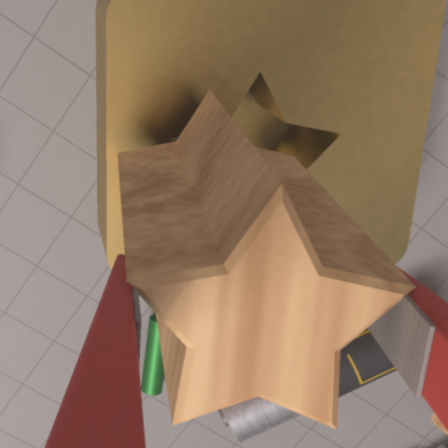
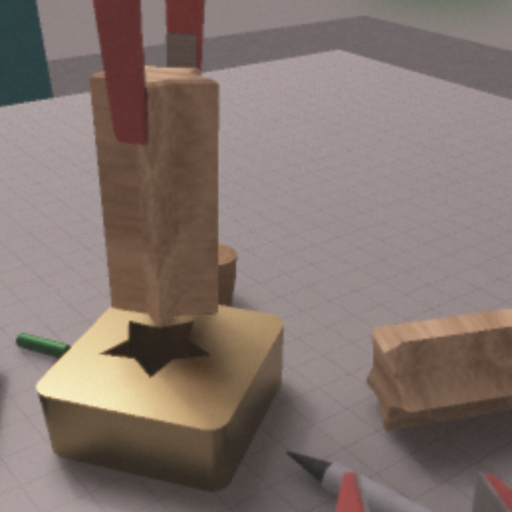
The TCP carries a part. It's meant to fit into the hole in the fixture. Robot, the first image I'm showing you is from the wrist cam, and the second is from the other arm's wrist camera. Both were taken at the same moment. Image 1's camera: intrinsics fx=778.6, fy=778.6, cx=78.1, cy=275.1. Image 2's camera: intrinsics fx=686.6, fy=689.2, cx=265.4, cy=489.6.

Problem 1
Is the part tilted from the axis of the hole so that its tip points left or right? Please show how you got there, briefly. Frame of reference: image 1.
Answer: Tip at [202, 180]
50 mm back along its center line: [238, 262]
If it were straight, that would be at [265, 263]
The difference has a component of 27.2 px left
At about 5.9 px/mm, that's 27.2 / 5.9 = 4.6 mm
Its tail end leans asin(4.6 / 50) = 5° that way, so its tip points right
Answer: Right

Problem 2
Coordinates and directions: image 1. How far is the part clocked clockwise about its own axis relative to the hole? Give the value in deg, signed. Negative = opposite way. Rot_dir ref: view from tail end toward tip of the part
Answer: 2

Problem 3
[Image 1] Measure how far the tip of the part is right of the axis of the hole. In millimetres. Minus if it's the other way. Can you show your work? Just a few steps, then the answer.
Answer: Tip at [202, 180], hole at [253, 164]
Gap along the axis ≈ 8.4 mm
Pushed straight in, it lands at [195, 170]
Its miss has a component of 58.2 px left
Scale that way ≈ 4.18 px/mm
Offset = 58.2 / 4.18 = 13.9 mm
Answer: -13.9

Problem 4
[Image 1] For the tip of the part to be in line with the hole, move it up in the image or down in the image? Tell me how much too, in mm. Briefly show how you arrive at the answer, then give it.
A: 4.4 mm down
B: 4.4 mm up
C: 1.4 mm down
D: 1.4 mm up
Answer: Tip at [202, 180], hole at [253, 164]
Gap along the axis ≈ 8.4 mm
Pushed straight in, it lands at [195, 170]
Its miss has a component of 5.6 px down in the image
Scale that way ≈ 4.14 px/mm
Offset = 5.6 / 4.14 = 1.4 mm
Answer: D

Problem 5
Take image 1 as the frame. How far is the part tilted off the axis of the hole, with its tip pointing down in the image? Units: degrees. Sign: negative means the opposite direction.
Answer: 0

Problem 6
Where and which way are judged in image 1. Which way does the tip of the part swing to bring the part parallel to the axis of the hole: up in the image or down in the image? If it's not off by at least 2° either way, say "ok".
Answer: ok
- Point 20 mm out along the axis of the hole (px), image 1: [279, 188]
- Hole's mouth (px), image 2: [156, 344]
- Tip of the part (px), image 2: [167, 305]
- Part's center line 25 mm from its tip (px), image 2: [164, 238]
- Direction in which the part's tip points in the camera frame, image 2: [-0.05, 0.78, 0.63]
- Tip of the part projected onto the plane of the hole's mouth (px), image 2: [169, 325]
